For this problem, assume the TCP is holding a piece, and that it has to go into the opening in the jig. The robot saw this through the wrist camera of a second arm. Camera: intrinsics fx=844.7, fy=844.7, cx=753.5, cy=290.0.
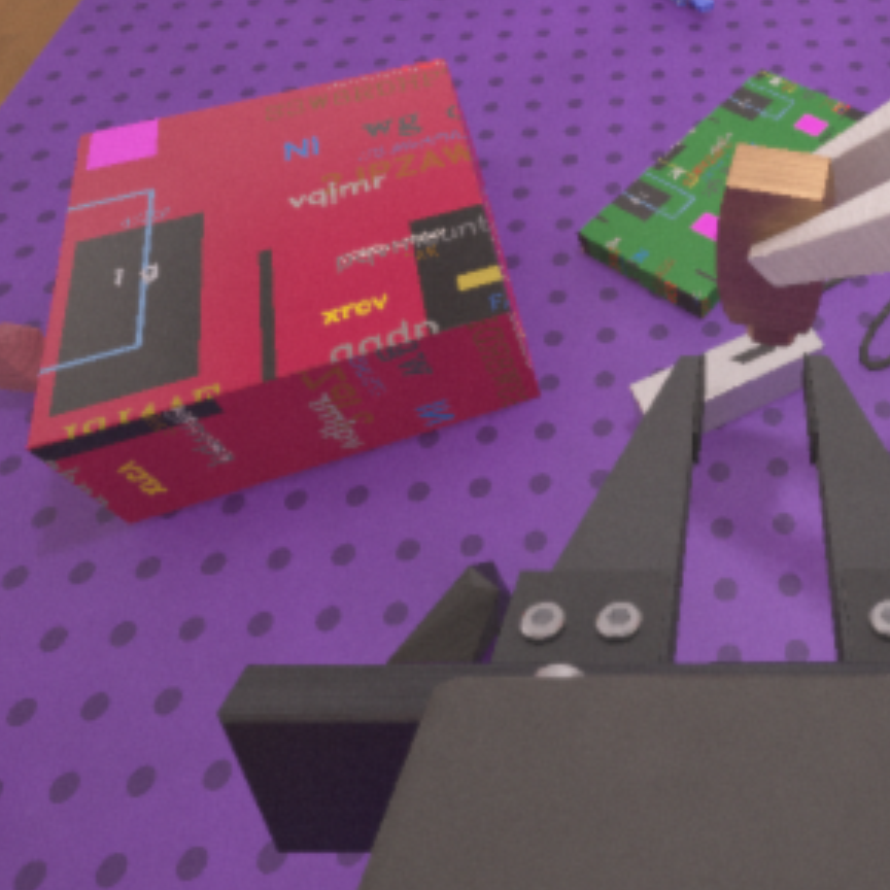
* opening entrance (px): [756, 351]
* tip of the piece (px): [770, 341]
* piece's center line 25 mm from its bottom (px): [772, 299]
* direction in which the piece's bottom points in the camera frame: [-0.01, 0.55, 0.84]
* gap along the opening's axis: 26.1 mm
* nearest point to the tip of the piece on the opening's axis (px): [757, 305]
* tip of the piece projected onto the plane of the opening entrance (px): [769, 386]
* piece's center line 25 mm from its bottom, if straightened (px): [771, 292]
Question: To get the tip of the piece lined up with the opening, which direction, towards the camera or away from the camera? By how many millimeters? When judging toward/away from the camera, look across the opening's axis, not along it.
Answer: 14.4 mm away
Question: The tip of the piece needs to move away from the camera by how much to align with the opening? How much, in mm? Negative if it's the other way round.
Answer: 14.4
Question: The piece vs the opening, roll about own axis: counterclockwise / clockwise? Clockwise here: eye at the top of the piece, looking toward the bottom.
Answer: clockwise
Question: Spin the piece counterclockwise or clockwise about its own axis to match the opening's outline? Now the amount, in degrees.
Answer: 39.2° counterclockwise
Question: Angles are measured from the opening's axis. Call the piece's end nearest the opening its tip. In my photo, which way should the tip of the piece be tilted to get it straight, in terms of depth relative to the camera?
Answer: Toward the camera
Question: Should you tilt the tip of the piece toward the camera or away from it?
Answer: toward
